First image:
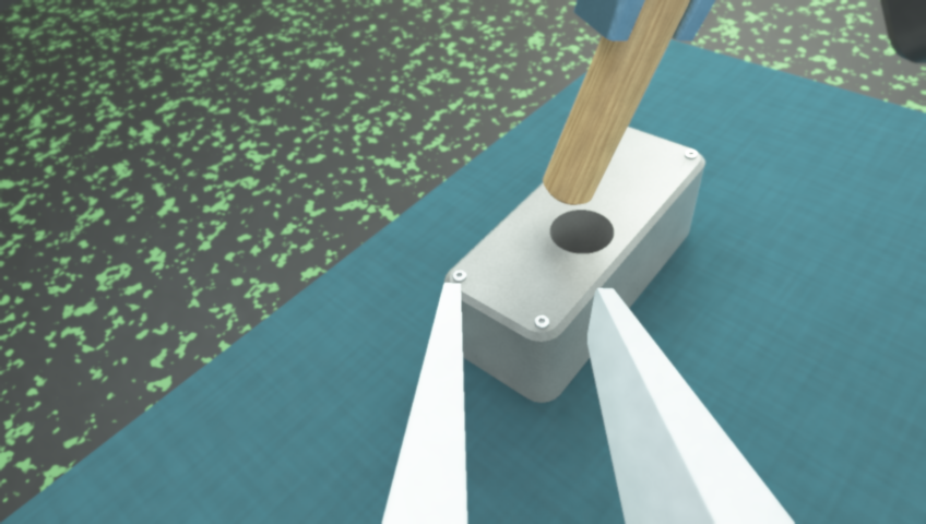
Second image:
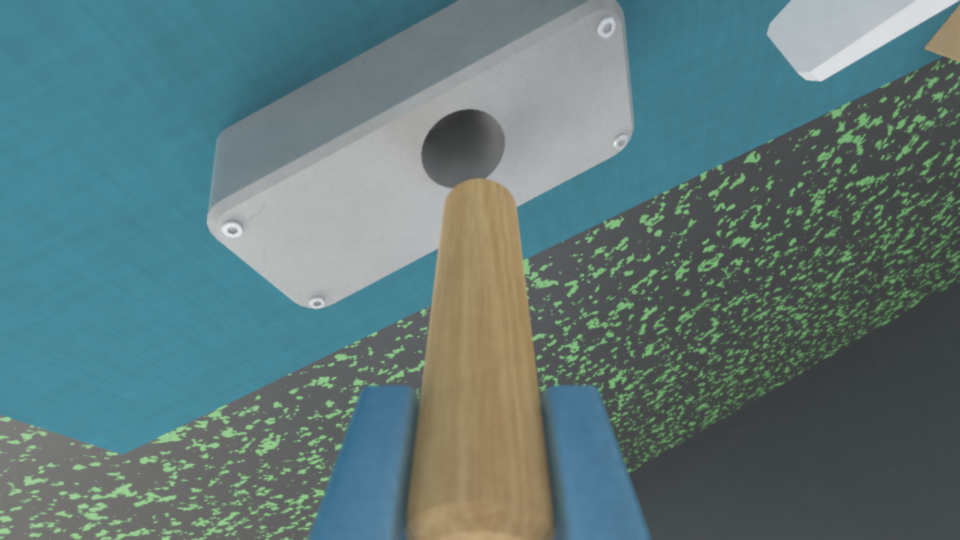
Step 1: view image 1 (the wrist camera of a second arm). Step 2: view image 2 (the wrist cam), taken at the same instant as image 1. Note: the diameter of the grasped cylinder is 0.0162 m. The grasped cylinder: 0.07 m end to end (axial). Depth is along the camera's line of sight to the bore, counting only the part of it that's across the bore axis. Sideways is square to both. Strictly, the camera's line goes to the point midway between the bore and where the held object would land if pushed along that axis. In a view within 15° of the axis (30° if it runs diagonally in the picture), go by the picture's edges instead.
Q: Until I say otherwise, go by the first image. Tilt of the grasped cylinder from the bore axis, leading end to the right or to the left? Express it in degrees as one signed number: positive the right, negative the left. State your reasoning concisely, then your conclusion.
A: Leading end at (565, 192)
50 mm back along its center line: (635, 39)
If it were straight, that would be at (570, 40)
The difference has a component of 65.6 px to the right
At about 4.05 px/mm, that's 65.6 / 4.05 = 16.2 mm
Its rear end leans asin(16.2 / 50) = 19° that way, so its leading end points to the left
So: -19
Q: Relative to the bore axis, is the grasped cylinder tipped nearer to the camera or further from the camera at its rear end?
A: Further
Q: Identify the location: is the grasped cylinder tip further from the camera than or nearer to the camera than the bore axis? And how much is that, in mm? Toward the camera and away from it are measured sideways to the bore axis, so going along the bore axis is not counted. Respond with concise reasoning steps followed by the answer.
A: The first image: leading end at (565, 192), bore at (581, 231)
The second image: leading end at (479, 206), bore at (464, 151)
Let g be the gap along the axis, d the offset away from the first image's camera, and s the offset to the right in the first image
s ≈ -5.4 mm
In the first image it looks 11.6 mm out along the axis: 0.72 g + 0.7 d + 0.01 s = 11.6
In the second image it looks -3.4 mm across the axis (right is positive): -0.9 d - 0.44 s = -3.4
Solving: g = 9.9 mm, d = 6.4 mm
So: Further, 6.4 mm
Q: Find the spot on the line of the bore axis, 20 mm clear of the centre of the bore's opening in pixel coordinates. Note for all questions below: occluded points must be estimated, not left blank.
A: (584, 181)
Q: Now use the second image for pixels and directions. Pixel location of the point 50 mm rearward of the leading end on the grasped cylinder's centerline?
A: (479, 395)
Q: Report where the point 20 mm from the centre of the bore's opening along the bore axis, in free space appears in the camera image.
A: (495, 202)
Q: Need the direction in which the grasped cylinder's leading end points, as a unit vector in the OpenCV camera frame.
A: [0.00, -0.63, 0.78]
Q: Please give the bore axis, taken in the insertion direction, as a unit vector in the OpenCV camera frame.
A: [-0.33, -0.67, 0.66]
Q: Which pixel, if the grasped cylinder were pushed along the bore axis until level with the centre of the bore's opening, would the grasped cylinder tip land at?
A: (466, 182)
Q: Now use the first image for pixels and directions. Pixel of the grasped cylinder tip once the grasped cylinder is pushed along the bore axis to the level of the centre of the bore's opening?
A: (565, 216)
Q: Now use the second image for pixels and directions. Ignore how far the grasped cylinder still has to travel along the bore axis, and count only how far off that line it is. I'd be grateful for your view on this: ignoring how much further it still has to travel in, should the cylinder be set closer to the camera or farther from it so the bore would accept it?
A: closer
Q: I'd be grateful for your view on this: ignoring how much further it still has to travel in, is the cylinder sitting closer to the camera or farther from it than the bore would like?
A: farther
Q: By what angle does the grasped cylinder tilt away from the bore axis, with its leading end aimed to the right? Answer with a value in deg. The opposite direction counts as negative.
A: 14
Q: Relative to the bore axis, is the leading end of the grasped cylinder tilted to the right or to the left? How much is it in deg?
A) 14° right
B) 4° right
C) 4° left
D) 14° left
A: A
